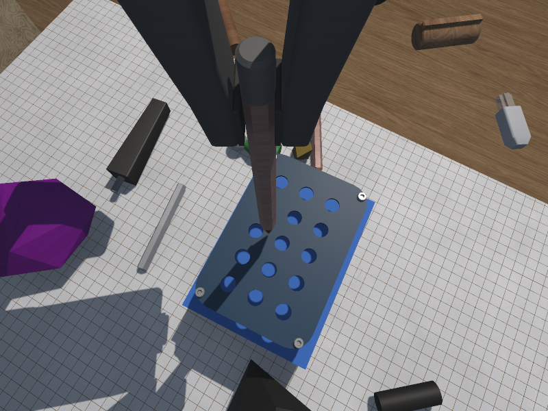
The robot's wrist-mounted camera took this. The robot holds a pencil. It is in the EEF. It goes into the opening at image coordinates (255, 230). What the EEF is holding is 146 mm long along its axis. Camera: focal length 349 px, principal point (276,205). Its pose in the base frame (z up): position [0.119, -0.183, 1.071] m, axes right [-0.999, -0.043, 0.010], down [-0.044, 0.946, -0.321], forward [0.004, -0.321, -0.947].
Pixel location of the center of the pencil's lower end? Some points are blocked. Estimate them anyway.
(268,233)
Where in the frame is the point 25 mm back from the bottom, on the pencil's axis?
(267,220)
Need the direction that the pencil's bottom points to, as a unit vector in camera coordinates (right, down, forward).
[0.00, 0.34, 0.94]
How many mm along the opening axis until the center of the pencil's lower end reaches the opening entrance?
Hard to tell when looking along the axis: roughly 0 to 10 mm. A look from the side would settle it.
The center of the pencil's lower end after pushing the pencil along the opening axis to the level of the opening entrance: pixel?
(268,234)
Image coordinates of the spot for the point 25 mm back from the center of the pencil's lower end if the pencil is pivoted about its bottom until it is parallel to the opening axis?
(268,221)
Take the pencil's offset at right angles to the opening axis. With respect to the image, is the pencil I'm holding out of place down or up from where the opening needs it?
down
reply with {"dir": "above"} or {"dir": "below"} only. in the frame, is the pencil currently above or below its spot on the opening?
{"dir": "below"}
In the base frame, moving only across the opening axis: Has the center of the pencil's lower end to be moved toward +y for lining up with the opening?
no
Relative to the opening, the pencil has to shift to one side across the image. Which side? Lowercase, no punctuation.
left
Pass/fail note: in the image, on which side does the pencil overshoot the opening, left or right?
Right
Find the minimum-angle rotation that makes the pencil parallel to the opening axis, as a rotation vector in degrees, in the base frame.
[-1, -1, 0]
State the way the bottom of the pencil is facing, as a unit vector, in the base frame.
[-0.01, 0.02, -1.00]
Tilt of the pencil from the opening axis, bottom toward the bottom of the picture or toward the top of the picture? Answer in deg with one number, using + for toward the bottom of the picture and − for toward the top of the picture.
1
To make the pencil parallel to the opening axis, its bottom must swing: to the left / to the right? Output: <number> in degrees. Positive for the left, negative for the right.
1
